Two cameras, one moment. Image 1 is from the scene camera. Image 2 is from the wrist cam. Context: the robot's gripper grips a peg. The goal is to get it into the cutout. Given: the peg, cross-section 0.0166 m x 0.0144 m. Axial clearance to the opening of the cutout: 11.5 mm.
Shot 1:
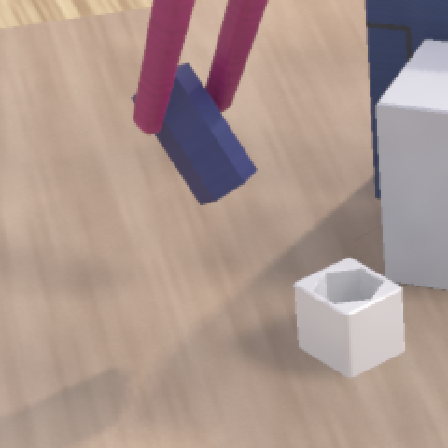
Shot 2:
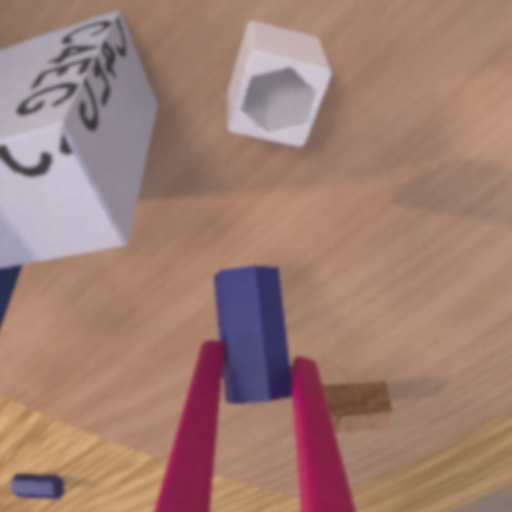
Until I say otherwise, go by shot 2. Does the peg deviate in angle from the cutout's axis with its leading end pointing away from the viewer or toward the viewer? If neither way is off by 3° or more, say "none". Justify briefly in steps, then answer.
If it were straight, the peg would be seen about 47° from end-on
It's seen about 80° from end-on
Its back end leans 80 - 47 = 33° away from the viewer, so its leading end points toward the viewer
Answer: Toward
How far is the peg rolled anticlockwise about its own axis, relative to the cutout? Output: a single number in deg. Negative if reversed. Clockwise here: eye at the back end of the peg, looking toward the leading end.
2
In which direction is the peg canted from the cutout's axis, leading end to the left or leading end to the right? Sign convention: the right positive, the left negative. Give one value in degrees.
-2
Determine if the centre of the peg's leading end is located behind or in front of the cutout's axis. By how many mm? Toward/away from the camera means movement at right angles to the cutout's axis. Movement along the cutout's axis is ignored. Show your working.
Shot 2: leading end at (245, 271), cutout at (278, 102)
Shot 1: leading end at (229, 187), cutout at (347, 285)
Let g be the gap along the axis, d the offset away from shot 2's camera, and s the offset to the right in shot 2
s ≈ -10.6 mm
In shot 2 it looks 39.4 mm out along the axis: 0.5 g + 0.86 d + 0.08 s = 39.4
In shot 1 it looks 25.7 mm out along the axis: 0.85 g + 0.28 d - 0.44 s = 25.7
Solving: g = 11.5 mm, d = 40.1 mm
Answer: Behind, 40.1 mm
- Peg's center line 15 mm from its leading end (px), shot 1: (196, 137)
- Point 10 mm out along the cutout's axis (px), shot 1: (345, 249)
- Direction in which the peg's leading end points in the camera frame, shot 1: [0.52, 0.83, 0.21]
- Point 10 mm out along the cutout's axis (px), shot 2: (282, 126)
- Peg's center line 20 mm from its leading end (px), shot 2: (254, 352)
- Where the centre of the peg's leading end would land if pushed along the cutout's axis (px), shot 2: (244, 239)
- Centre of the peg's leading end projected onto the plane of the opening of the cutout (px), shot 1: (232, 228)
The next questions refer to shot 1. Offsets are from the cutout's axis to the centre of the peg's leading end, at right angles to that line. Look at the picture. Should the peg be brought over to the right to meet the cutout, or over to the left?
right
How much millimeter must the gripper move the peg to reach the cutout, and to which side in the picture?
27.1 mm to the right
